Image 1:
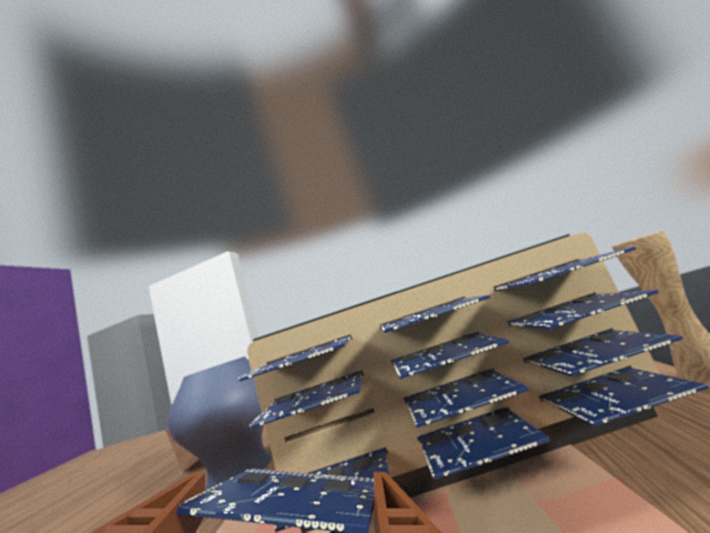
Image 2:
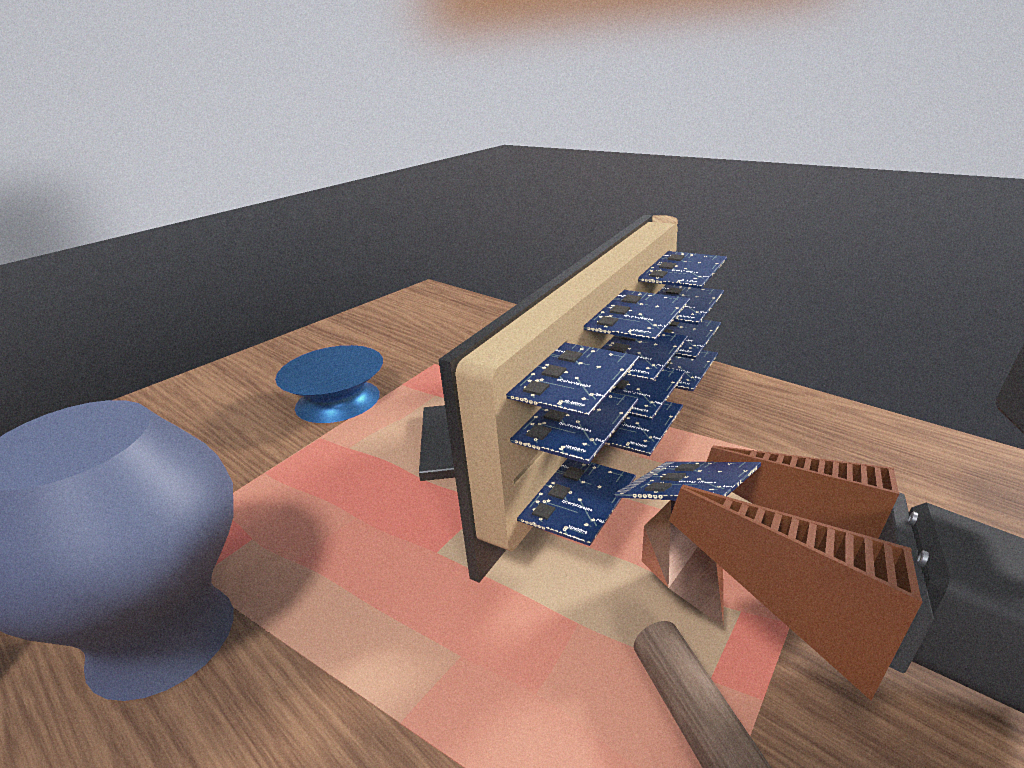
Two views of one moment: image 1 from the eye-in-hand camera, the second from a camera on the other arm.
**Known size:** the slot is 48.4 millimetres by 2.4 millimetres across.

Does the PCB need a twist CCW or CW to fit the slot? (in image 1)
It needs an 18° twist CCW.
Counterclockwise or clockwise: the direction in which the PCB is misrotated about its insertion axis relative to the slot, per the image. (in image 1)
clockwise
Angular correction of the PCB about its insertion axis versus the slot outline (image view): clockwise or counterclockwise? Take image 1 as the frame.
counterclockwise
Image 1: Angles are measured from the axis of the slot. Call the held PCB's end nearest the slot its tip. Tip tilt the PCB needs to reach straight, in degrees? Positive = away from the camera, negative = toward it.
-13°
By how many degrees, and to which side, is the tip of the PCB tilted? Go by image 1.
10° to the right
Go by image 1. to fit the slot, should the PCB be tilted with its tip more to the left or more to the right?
left
